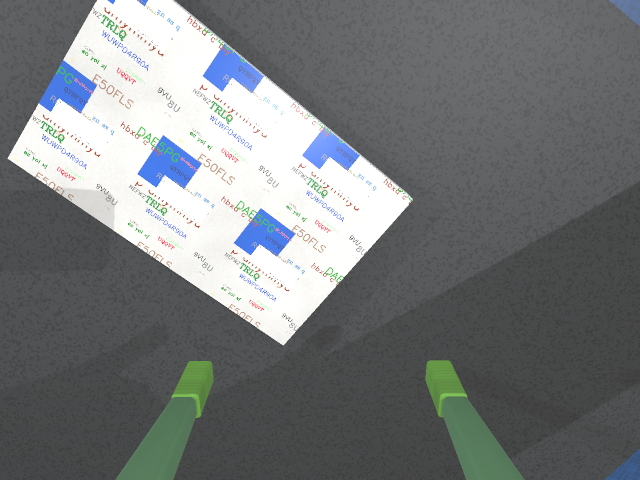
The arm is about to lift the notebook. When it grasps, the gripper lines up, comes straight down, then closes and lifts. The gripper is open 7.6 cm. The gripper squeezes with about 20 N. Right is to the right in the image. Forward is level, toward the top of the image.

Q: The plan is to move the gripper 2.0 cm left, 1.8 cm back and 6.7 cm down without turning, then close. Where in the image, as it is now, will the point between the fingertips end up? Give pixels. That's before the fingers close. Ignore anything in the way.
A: (280, 321)

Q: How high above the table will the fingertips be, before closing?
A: 0.8 cm

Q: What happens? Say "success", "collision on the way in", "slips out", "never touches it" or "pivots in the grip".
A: slips out
